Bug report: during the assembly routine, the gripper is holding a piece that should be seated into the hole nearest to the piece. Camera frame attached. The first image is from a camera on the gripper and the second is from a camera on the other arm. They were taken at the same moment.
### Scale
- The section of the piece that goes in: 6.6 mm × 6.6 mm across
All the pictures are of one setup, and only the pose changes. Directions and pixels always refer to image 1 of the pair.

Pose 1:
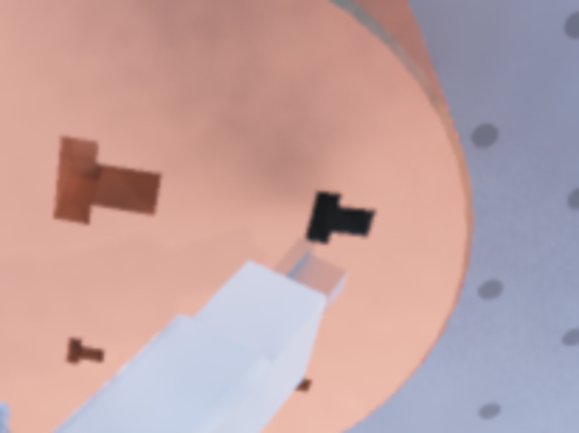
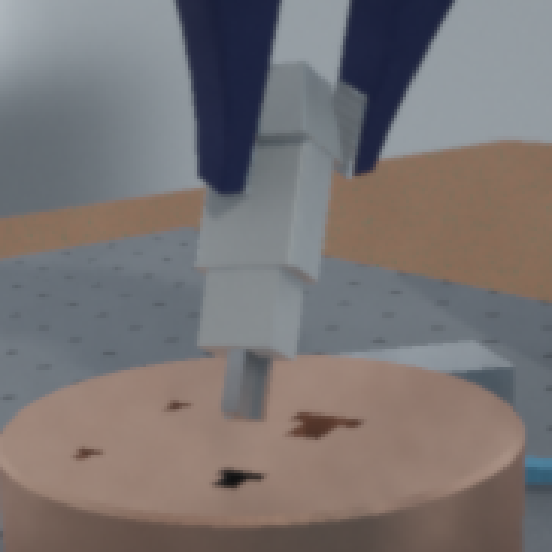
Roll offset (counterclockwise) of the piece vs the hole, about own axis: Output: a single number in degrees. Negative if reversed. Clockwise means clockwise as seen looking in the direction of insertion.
+1
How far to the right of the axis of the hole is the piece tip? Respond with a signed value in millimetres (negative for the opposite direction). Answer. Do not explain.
-2.9
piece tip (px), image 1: [321, 268]
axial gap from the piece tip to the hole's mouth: 9.7 mm

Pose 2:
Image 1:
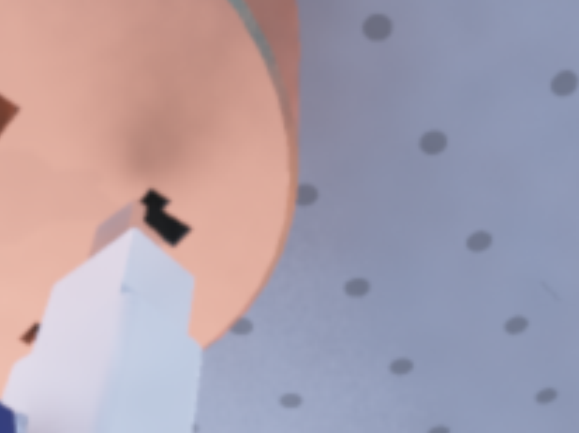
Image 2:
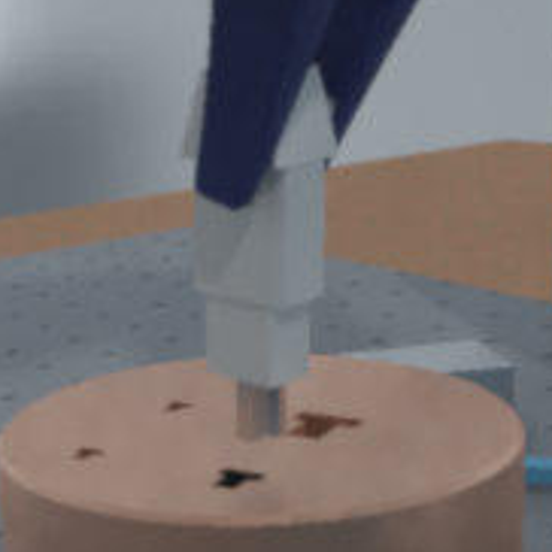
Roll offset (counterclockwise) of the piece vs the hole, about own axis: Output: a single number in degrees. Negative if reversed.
-10
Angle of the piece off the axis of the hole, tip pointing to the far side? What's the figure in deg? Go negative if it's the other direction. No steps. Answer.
+3
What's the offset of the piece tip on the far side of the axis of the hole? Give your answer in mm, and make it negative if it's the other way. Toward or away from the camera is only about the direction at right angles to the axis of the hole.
-3.6
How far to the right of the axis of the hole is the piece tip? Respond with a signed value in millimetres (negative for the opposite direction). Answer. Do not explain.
-2.6
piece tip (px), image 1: [135, 227]
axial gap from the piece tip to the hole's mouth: 6.6 mm

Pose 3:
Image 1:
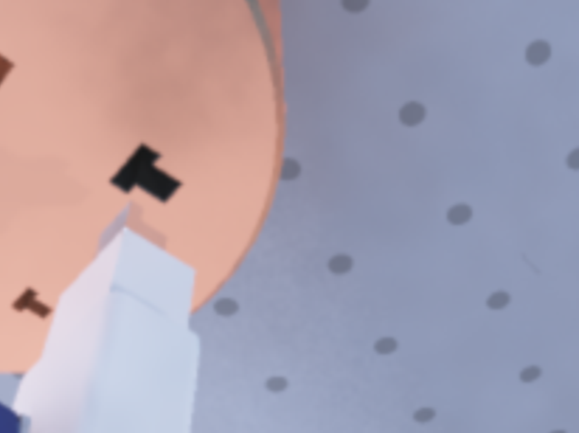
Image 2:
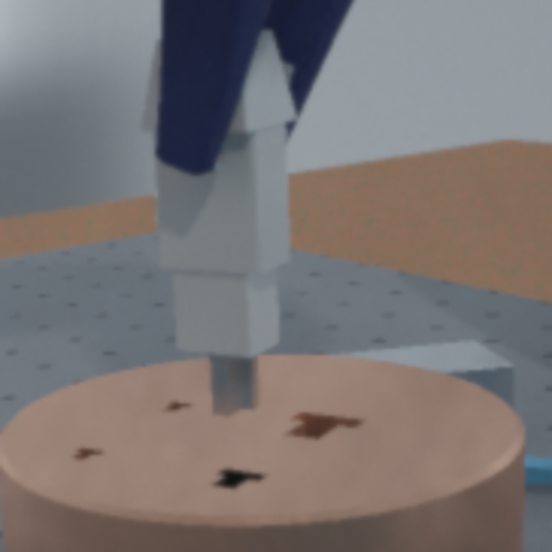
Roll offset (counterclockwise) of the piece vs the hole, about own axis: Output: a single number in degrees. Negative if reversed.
0
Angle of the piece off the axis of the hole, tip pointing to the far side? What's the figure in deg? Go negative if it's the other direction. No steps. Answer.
0
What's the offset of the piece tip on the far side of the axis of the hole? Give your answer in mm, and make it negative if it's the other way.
0.0
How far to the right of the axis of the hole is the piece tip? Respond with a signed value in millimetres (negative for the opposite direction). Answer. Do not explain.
0.0
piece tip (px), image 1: [138, 229]
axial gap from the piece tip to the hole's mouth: 11.7 mm
